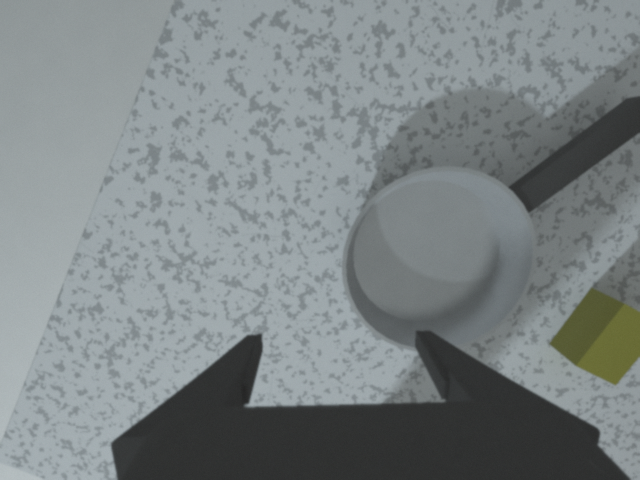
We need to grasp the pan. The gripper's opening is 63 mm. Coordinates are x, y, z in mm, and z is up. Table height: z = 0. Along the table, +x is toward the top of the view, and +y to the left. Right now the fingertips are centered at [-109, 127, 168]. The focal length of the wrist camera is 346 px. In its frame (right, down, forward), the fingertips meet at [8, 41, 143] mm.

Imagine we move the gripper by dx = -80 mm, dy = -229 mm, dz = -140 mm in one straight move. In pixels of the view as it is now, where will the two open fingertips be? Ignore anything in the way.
[553, 335] and [624, 334]

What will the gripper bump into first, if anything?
The block
